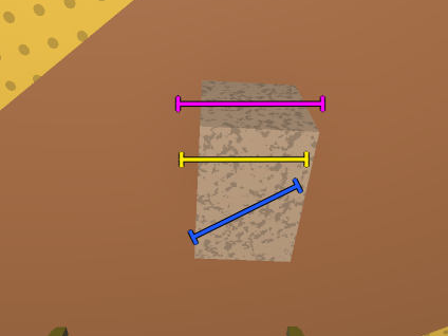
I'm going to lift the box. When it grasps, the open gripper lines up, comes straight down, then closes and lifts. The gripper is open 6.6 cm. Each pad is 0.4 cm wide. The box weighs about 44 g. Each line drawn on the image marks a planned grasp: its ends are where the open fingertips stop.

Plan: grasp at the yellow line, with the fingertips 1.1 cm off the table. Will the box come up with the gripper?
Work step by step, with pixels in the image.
Open fingertips: [181, 159] and [306, 159]
Way in: clear.
The fingers overlap it by 4.3 cm from their tips.
Width at the pads: 4.6 cm
Once gripped, the pads press on it head-on.
Weight: about 44 g
Center of mass: [245, 170], 0.3 cm horizontally from the middle of where it's gripped
The pads can hold that.
Answer: Yes.
